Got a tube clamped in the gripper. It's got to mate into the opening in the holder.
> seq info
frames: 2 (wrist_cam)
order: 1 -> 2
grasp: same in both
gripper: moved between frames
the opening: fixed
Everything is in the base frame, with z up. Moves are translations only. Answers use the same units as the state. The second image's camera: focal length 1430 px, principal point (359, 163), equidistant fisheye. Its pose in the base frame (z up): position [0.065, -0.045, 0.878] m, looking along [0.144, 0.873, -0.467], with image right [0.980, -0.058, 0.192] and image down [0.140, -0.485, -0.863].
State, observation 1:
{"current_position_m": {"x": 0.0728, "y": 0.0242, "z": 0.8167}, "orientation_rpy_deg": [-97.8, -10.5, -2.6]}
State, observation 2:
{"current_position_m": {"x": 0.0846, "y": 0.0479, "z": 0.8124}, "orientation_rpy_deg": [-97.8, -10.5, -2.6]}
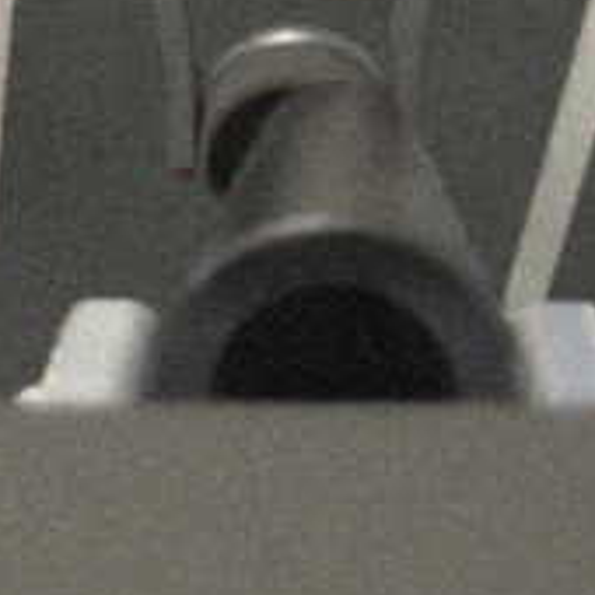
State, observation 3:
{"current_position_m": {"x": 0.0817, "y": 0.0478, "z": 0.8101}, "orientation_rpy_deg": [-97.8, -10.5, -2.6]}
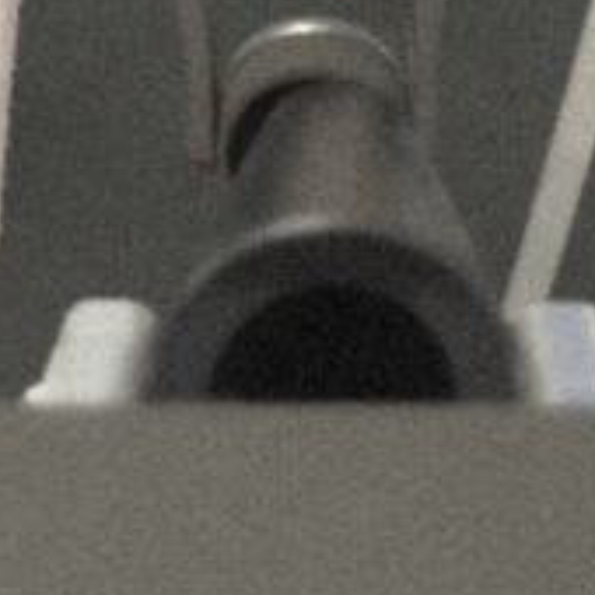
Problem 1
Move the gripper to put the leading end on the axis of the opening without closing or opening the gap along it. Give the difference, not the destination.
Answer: {"x": -0.0043, "y": 0.0001, "z": -0.0014}
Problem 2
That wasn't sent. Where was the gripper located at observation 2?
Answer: {"x": 0.0846, "y": 0.0479, "z": 0.8124}
